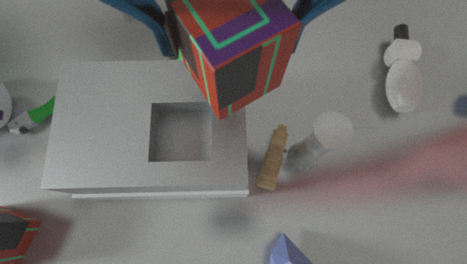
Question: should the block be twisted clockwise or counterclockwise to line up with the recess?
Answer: clockwise
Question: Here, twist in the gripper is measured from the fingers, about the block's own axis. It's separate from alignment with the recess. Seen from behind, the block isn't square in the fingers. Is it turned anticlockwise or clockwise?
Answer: anticlockwise
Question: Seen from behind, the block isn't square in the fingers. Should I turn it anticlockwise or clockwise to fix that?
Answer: clockwise
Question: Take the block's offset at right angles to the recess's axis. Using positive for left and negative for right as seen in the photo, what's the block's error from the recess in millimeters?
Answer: -31.0 mm
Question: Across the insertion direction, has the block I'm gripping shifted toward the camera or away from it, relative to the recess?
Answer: It has shifted away from the camera.
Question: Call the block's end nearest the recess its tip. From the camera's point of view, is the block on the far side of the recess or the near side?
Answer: The far side
